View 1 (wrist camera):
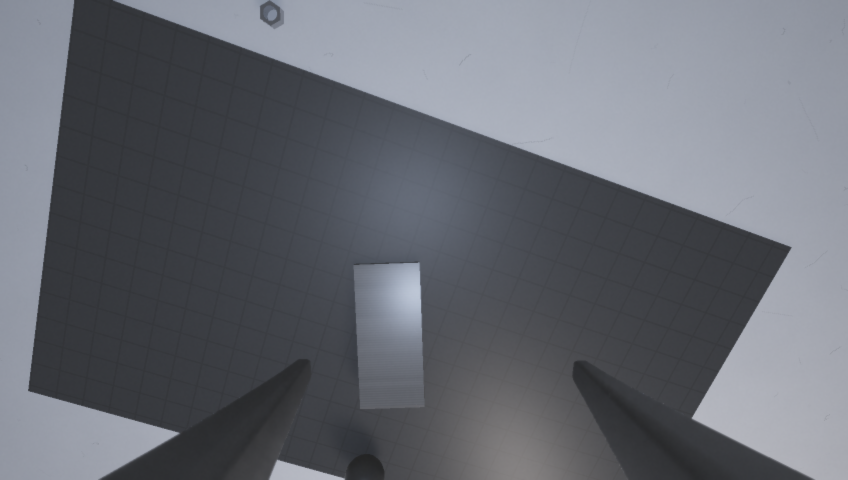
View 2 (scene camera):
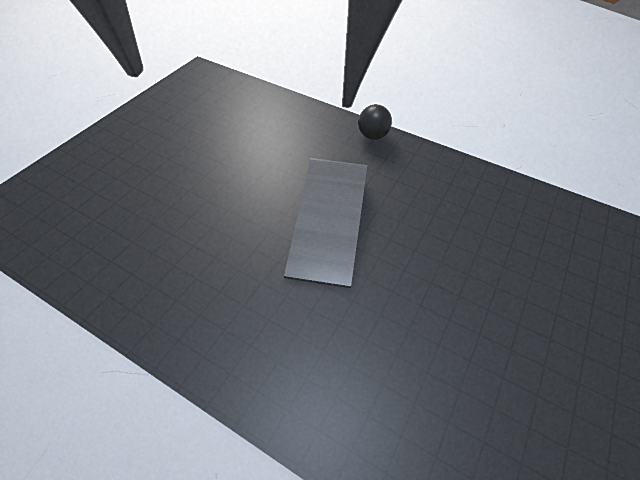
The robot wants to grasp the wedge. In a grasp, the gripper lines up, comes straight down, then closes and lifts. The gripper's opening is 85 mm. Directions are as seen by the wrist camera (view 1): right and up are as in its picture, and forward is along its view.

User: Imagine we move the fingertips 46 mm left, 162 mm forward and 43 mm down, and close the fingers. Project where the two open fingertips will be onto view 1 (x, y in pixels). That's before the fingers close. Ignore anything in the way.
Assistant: (316, 349) and (426, 350)

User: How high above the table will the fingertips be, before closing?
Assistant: 10 mm

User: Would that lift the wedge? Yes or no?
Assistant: Yes
